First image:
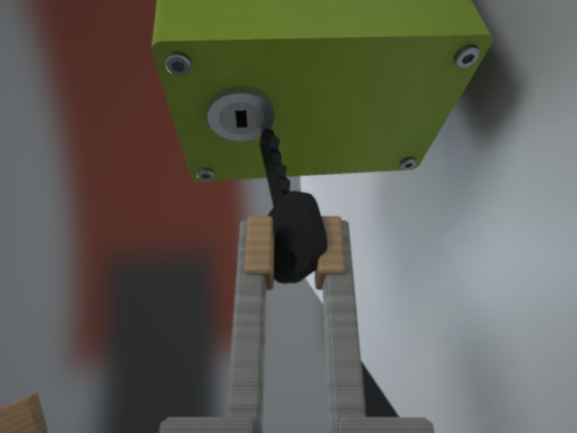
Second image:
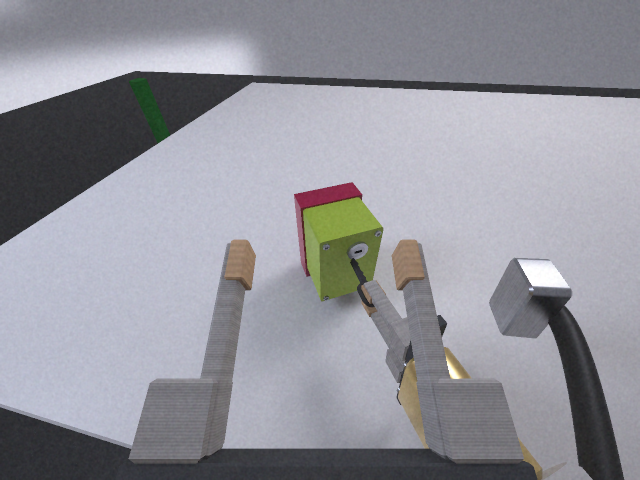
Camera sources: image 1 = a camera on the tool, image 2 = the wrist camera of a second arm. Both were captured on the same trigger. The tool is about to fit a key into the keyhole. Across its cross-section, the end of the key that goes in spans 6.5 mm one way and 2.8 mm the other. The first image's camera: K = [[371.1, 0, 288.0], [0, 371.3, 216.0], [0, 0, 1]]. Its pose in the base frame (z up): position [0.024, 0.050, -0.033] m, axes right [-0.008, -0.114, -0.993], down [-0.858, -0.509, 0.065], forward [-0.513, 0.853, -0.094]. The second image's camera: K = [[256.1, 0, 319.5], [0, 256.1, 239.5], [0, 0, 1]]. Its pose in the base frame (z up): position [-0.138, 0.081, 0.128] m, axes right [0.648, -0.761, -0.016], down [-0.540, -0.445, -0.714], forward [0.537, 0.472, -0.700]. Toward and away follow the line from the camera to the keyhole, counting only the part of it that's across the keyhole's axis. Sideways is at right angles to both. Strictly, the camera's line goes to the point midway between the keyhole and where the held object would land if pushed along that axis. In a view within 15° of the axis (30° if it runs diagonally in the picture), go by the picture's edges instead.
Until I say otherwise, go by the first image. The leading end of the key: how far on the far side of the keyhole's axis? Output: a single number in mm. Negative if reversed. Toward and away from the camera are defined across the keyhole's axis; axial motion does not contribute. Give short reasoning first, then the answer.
The first image: tip at [267, 130], keyhole at [241, 119]
The second image: tip at [352, 259], keyhole at [358, 251]
Let g be the gap along the axis, d the offset away from the first image's camera, and s the offset to the right in the first image
s ≈ 7.1 mm
In the first image it looks 3.6 mm out along the axis: 0.73 g + 0.69 d - 0.03 s = 3.6
In the second image it looks 2.8 mm out along the axis: 0.81 g - 0.24 d + 0.54 s = 2.8
Solving: g = 0.3 mm, d = 5.2 mm
So: 5.2
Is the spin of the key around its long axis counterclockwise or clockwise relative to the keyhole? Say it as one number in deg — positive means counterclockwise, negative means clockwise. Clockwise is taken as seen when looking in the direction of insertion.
-28
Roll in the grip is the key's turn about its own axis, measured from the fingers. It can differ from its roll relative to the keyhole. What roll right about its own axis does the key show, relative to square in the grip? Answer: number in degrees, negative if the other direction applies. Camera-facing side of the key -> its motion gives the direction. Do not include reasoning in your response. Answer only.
31
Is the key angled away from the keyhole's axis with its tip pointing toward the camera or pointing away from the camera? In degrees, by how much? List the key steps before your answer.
If it were straight, the key would be seen about 48° from end-on
It's seen about 49° from end-on
Its rear end leans 49 - 48 = 1° away from the camera, so its tip points toward the camera
So: toward, 1°
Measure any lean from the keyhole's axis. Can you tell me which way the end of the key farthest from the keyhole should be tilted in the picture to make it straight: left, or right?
Left
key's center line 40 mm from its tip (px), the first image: [296, 254]
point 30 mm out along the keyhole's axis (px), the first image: [246, 211]
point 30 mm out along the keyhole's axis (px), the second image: [374, 278]
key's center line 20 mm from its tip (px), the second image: [362, 278]
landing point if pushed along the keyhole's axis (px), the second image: [352, 258]
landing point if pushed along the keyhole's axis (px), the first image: [266, 130]
